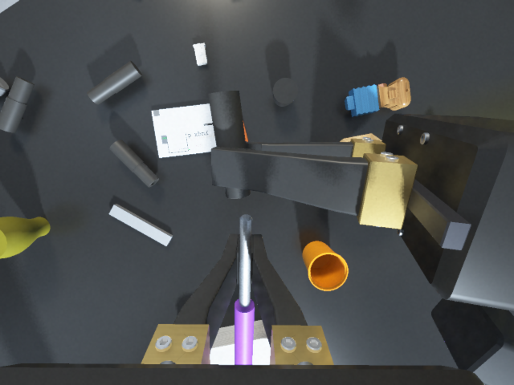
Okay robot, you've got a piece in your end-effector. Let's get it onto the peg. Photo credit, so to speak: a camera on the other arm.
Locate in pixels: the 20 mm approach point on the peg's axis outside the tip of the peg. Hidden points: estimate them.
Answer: (246, 185)
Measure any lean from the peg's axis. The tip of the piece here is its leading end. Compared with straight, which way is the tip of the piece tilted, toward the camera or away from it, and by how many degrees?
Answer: Toward the camera, 2.5°
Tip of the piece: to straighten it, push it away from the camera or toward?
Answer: Away
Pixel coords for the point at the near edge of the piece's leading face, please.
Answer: (238, 198)
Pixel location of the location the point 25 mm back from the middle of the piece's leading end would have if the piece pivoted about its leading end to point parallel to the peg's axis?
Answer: (238, 153)
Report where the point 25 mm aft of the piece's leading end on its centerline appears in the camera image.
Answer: (232, 153)
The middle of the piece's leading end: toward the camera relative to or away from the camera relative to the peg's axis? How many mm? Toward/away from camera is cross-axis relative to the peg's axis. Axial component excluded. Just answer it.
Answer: 1.4 mm away
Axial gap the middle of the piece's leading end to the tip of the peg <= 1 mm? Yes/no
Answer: no
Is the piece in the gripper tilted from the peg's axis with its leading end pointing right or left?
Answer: right
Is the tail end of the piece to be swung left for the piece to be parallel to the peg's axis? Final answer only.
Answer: no
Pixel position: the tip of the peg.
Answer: (246, 216)
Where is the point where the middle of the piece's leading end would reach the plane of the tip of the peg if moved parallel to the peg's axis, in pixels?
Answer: (238, 215)
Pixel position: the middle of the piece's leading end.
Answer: (238, 194)
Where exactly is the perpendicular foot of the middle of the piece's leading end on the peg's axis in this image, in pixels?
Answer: (246, 195)
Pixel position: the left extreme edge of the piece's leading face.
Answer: (225, 196)
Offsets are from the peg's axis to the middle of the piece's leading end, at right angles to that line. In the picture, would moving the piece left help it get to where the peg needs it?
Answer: No
